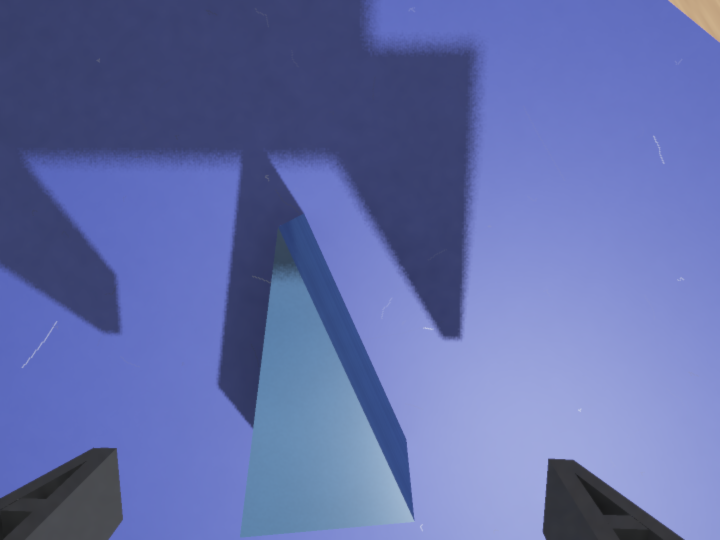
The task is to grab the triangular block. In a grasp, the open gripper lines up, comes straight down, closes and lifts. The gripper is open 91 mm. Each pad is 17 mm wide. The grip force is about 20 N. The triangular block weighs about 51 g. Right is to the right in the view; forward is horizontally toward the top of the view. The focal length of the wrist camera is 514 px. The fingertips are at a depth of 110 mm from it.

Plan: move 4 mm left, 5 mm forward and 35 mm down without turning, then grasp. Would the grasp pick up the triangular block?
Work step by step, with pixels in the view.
Open fingertips: (166, 394) and (491, 401)
Their height above the table: 11 mm
Way in: clear.
The fingers overlap it by 27 mm from their tips.
Width at the pads: 34 mm
Once gripped, the pads press on it about 15° from head-on.
Weight: about 51 g
Center of mass: (320, 400), 4 mm horizontally from the middle of where it's gripped
The pads can hold that.
Answer: Yes

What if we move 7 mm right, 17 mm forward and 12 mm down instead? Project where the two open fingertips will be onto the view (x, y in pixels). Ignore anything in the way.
(170, 386) and (565, 394)
